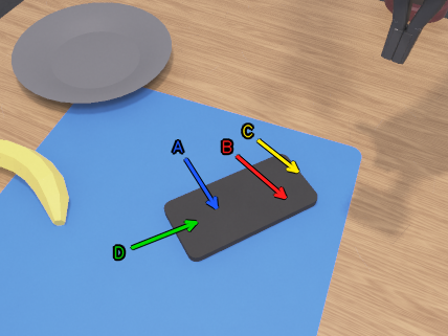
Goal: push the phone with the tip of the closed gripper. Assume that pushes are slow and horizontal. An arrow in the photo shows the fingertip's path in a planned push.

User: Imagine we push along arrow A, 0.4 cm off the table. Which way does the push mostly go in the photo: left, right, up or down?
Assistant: down

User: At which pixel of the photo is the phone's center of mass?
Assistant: (241, 203)

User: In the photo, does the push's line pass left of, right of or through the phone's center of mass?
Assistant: Left of it

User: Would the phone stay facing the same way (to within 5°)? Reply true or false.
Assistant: false
